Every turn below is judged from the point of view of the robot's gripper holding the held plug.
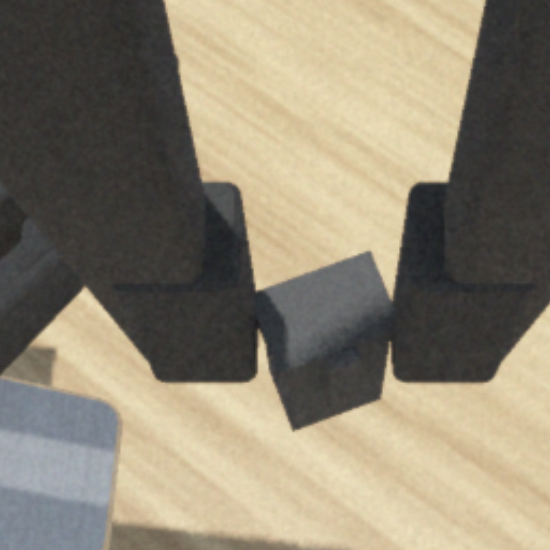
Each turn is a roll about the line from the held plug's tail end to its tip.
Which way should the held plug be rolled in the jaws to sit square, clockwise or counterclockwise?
clockwise
